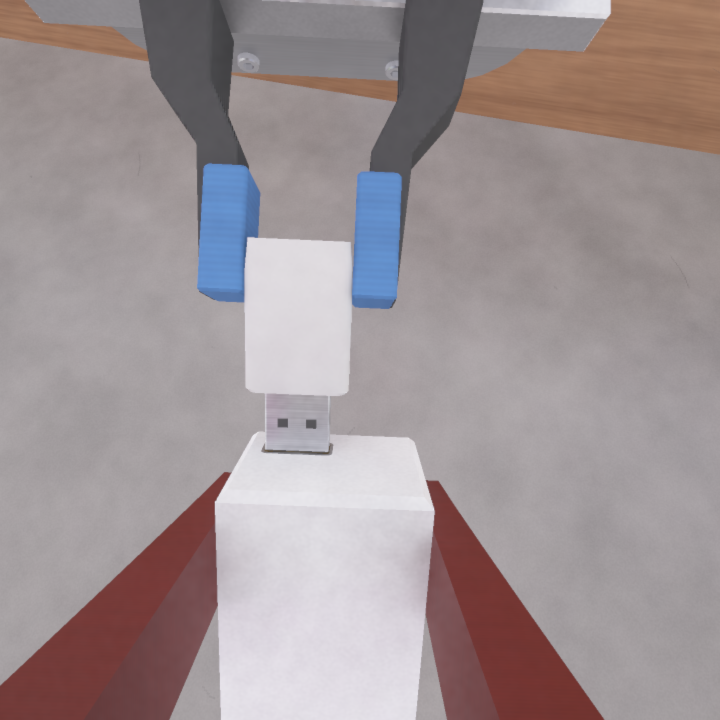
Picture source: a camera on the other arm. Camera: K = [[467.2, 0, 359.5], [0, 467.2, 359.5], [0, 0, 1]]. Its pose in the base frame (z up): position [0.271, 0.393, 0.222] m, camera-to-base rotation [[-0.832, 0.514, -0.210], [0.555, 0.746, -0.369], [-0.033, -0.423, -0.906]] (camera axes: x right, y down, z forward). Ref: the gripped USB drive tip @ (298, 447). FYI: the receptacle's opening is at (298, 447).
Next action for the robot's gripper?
It's lined up and straight, so guide it straight in.
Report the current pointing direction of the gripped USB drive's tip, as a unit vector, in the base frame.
[0.49, 0.62, -0.62]
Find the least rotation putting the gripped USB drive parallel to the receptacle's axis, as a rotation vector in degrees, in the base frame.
[0, 0, 0]
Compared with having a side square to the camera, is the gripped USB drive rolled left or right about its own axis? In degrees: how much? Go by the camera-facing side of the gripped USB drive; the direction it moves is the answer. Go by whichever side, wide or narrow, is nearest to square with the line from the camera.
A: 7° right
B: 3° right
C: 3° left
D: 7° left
D
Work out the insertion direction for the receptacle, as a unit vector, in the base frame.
[0.49, 0.62, -0.62]
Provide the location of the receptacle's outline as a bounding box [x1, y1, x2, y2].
[263, 441, 330, 454]
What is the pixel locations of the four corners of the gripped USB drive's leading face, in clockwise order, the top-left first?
(269, 441), (329, 443), (328, 453), (264, 450)
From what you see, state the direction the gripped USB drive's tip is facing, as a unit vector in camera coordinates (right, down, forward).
[-0.04, 0.97, 0.23]
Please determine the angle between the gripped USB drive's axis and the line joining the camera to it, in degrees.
66°
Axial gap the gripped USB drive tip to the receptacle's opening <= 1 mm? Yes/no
Yes
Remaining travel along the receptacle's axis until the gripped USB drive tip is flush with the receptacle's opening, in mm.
0.2 mm
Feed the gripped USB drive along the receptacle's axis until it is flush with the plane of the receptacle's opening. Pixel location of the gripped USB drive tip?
(298, 447)
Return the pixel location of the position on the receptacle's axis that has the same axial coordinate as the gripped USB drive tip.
(298, 447)
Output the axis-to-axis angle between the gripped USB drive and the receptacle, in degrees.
0°
